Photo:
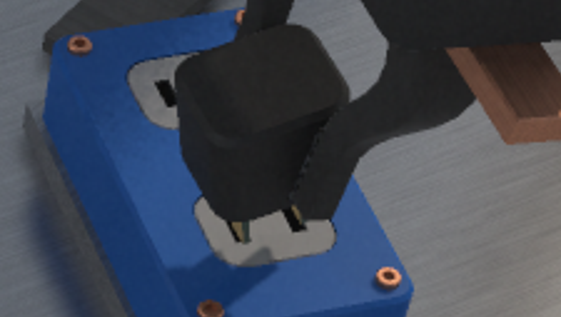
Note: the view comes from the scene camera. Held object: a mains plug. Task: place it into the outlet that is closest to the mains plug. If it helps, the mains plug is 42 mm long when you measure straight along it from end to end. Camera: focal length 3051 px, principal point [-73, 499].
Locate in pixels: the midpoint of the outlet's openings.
[264, 222]
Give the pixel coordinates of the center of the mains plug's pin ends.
[269, 224]
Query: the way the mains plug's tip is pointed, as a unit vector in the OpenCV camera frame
[0.13, 0.59, 0.80]
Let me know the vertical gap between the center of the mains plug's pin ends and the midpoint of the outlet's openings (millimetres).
5.5
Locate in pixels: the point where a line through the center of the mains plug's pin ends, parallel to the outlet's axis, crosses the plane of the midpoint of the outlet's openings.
[265, 242]
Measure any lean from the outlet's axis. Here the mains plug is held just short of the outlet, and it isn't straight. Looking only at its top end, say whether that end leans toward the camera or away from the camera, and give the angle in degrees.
Toward the camera, 5.5°
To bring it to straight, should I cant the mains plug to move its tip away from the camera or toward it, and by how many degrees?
Tip toward the camera, 5.5°
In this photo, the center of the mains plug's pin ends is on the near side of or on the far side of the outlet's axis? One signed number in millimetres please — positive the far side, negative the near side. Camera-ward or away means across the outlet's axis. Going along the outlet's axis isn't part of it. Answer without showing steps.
-5.7
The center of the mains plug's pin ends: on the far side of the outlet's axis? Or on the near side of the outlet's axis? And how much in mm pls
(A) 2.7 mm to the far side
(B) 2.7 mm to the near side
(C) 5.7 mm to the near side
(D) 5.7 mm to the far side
C
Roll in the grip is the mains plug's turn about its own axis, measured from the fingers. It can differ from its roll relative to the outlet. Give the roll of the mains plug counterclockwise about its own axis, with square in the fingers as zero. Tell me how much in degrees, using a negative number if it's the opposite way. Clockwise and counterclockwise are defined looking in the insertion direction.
+0.2
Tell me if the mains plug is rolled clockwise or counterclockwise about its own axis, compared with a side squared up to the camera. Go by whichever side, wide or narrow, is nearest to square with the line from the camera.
counterclockwise
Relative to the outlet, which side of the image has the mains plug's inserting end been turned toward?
Right
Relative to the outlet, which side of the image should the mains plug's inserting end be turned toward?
Left
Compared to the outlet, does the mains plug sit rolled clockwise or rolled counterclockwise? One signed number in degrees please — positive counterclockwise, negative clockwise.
+1.7
